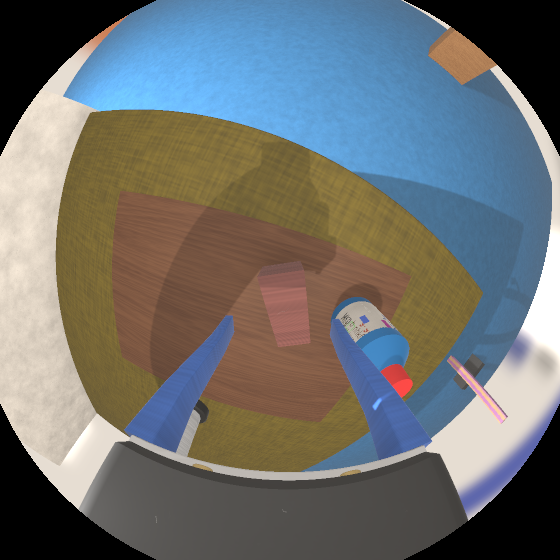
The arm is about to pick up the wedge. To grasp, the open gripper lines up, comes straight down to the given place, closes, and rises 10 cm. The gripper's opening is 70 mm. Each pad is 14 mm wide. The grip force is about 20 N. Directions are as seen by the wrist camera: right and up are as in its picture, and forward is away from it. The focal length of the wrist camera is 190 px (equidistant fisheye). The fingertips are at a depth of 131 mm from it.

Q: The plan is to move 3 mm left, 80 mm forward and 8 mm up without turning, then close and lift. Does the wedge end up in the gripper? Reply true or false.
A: true

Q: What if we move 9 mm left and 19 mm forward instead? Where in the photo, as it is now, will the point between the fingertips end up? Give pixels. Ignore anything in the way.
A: (271, 320)

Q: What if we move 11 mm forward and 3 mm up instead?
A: (282, 319)

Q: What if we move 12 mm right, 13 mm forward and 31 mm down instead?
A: (296, 359)

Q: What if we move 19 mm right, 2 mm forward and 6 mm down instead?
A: (308, 333)

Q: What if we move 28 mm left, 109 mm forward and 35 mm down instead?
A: (259, 332)

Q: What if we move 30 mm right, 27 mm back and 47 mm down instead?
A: (328, 402)

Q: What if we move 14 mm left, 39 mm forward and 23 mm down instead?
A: (266, 340)

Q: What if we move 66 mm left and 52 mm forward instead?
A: (216, 312)
